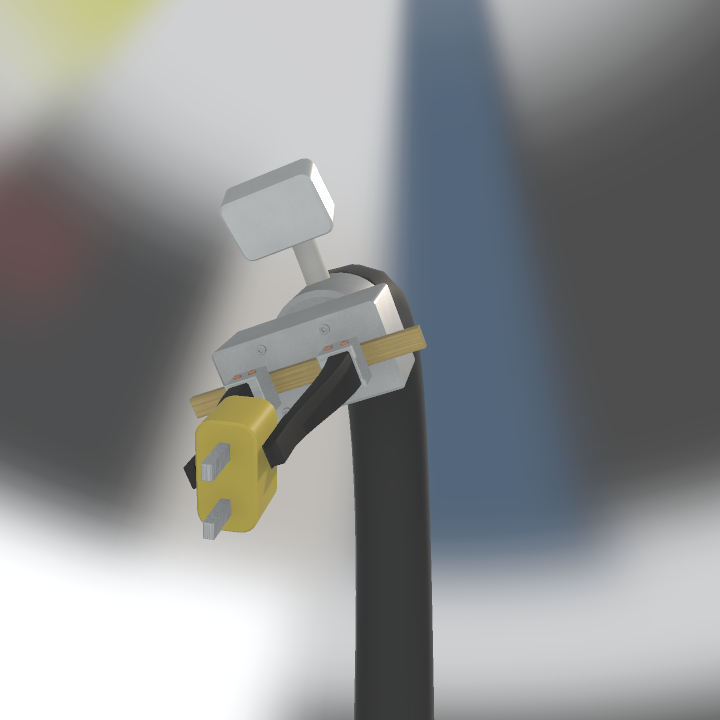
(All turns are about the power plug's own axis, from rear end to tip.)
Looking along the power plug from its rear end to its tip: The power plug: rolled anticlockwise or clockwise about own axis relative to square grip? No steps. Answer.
Anticlockwise

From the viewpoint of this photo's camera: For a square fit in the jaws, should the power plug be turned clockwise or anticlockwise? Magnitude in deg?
23 deg anticlockwise

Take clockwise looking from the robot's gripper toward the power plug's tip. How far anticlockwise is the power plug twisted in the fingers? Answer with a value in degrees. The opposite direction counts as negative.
23

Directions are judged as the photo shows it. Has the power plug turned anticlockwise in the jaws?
No
